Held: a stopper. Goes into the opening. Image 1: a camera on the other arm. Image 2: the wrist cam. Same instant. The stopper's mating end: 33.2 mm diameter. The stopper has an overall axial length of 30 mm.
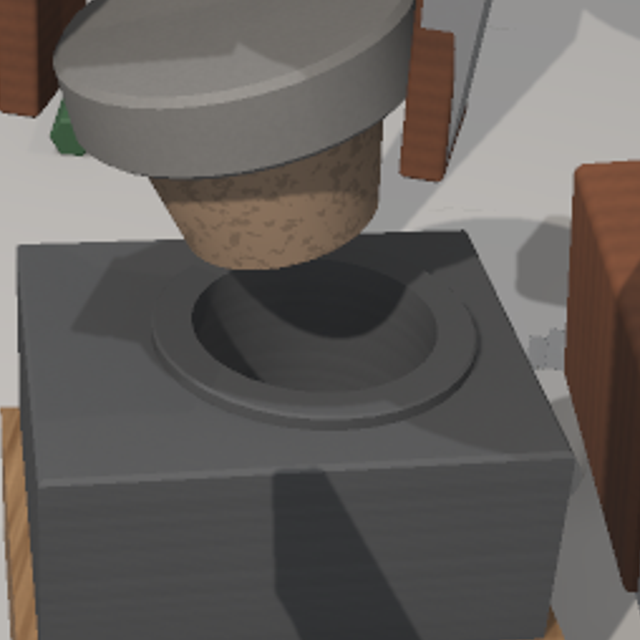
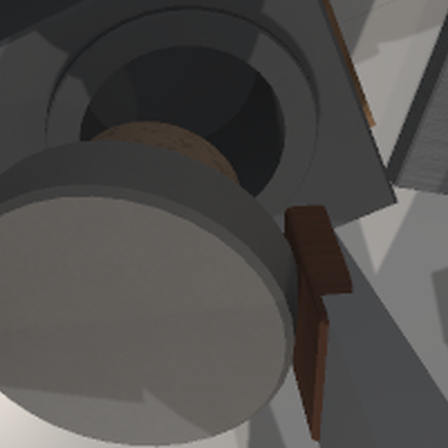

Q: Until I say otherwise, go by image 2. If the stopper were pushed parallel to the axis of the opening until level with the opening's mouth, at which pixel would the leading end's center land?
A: x=148, y=144
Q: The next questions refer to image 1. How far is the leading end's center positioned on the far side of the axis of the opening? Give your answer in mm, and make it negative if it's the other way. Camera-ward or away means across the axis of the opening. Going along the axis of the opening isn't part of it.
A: 1.1
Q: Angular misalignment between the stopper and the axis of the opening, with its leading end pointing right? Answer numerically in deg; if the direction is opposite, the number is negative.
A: 15.2
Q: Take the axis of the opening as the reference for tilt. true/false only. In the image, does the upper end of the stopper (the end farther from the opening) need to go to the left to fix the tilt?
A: false
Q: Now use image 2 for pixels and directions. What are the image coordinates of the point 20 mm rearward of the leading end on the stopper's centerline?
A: x=129, y=282
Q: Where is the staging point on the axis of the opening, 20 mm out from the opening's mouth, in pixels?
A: x=195, y=208
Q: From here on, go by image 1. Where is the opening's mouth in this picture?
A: x=314, y=321
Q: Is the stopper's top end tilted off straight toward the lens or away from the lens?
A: Toward the lens, 1.7 degrees.
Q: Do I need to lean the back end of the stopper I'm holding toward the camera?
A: No.
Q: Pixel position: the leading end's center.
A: x=282, y=214
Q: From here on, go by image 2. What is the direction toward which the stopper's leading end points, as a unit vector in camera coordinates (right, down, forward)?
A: [0.19, -0.66, 0.72]
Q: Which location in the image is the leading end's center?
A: x=155, y=195
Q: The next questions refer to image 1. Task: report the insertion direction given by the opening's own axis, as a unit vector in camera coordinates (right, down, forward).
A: [-0.06, 0.84, 0.54]
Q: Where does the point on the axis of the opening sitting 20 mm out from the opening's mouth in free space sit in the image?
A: x=325, y=194
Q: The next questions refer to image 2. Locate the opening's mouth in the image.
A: x=182, y=142
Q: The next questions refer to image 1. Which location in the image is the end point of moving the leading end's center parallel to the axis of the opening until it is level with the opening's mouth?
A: x=275, y=314
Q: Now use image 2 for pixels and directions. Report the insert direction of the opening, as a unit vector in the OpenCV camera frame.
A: [-0.06, -0.61, 0.79]
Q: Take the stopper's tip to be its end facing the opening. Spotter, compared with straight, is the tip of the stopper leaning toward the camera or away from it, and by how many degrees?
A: Toward the camera, 2.9°
